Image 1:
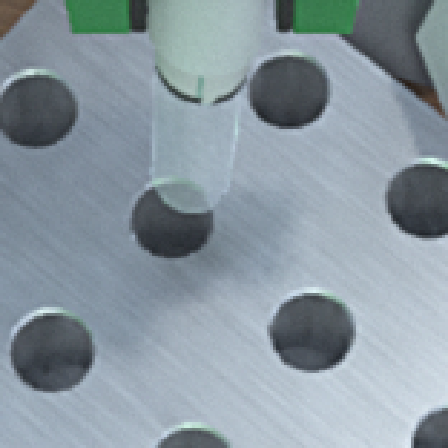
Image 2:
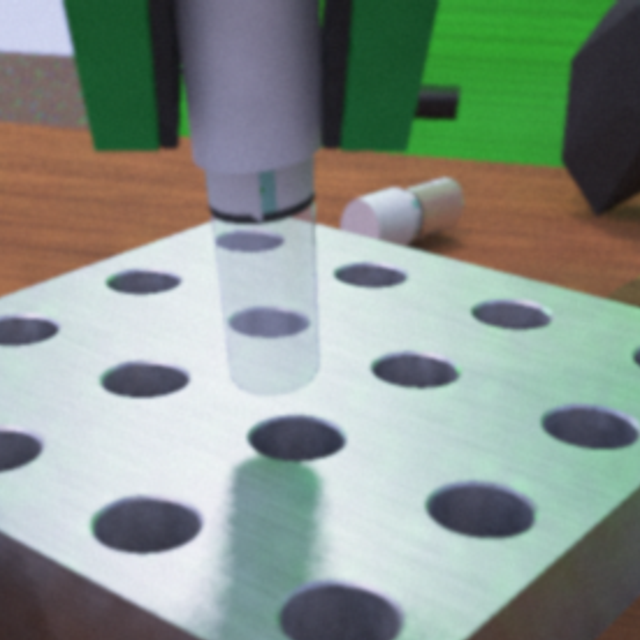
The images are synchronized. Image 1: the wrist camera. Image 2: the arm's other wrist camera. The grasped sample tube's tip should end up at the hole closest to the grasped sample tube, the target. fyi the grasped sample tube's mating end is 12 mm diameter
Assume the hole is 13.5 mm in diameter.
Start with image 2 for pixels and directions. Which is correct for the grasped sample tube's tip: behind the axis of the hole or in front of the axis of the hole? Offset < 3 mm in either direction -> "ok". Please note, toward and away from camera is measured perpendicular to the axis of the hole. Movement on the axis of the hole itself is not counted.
ok
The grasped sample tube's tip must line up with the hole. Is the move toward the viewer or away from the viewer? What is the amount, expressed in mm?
0 mm
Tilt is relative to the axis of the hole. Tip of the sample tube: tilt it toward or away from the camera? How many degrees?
Toward, 4°
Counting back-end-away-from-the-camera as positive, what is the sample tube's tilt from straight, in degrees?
-4 degrees
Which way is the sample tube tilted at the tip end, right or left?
Right
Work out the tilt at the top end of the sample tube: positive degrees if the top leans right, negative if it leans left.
-6°
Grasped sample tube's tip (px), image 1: (190, 181)
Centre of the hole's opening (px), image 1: (171, 218)
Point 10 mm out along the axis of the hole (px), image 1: (168, 171)
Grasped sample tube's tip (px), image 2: (275, 375)
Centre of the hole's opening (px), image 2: (296, 437)
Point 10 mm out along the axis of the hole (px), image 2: (300, 358)
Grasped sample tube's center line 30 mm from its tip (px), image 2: (252, 72)
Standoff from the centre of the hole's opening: 8 mm
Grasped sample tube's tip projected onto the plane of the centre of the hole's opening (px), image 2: (273, 437)
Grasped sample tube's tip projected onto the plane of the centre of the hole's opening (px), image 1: (191, 217)
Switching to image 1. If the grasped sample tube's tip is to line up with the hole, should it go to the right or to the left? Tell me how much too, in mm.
Left, 3 mm
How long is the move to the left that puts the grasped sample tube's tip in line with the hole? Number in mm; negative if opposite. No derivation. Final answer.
3
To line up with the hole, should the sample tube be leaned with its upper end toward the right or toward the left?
Its upper end should be leaned toward the left.
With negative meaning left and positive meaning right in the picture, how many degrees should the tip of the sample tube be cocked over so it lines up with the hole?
6°
